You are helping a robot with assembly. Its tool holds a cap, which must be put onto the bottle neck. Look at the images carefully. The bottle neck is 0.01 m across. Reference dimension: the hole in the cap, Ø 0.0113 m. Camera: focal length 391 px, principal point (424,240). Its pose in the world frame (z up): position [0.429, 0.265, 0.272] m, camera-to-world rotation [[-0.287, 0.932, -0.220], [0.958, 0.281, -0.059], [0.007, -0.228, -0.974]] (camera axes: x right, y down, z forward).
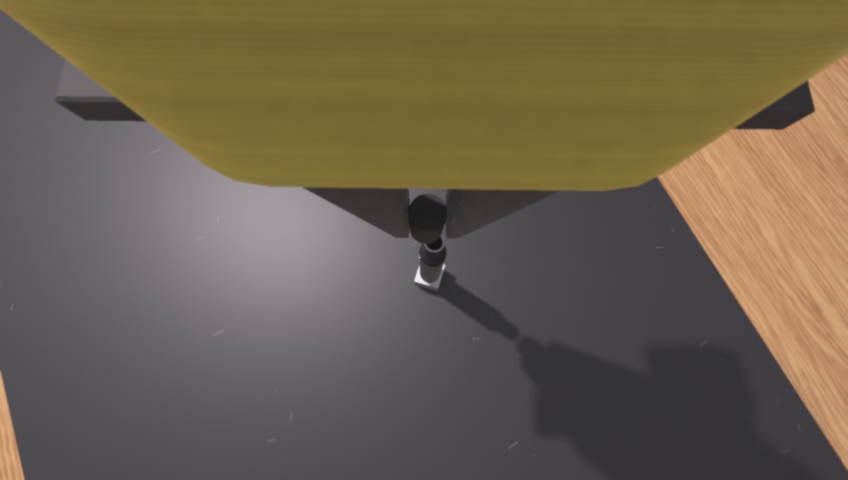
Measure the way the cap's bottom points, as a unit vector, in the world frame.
[-0.01, -0.02, -1.00]
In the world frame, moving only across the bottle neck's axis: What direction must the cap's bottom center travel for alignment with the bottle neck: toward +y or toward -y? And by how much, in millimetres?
+y, 4 mm
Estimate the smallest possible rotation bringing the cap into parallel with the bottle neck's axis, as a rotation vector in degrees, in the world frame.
[1, -1, 0]
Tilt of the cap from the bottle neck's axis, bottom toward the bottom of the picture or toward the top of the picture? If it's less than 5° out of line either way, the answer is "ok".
ok
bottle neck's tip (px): (434,242)
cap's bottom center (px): (425,227)
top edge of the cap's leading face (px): (425,211)
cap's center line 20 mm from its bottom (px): (427,214)
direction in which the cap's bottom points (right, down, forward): [-0.02, 0.21, 0.98]
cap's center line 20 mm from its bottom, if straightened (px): (426,213)
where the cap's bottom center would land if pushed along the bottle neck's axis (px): (425,241)
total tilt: 1.5°
